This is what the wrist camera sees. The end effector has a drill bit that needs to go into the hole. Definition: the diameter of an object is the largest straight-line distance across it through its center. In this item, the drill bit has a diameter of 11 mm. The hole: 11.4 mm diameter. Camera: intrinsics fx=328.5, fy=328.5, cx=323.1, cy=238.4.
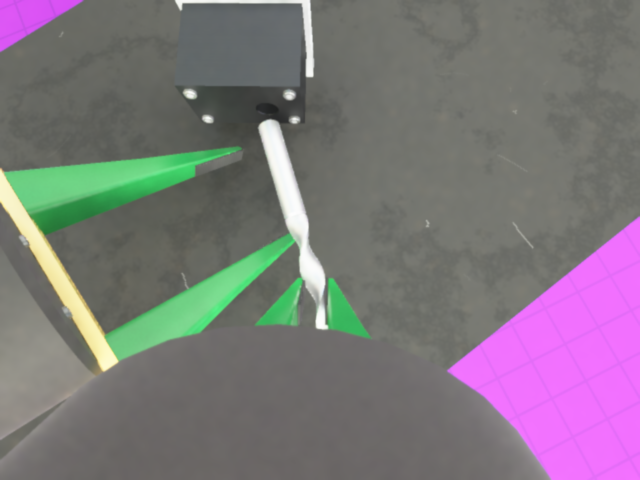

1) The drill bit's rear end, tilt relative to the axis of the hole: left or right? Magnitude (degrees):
17° right

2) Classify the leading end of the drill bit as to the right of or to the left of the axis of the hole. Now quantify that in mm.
0.9 mm right

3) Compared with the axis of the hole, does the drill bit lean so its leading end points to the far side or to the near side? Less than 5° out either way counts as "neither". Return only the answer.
Far side
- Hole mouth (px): (267, 109)
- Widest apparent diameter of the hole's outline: 22 px
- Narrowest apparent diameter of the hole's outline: 11 px
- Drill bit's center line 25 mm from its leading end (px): (280, 166)
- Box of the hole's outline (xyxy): [256, 103, 278, 114]
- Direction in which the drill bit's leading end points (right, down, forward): [-0.29, -0.93, 0.21]

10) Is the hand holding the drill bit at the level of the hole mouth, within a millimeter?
No
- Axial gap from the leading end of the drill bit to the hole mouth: 9.0 mm
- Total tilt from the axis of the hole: 18°
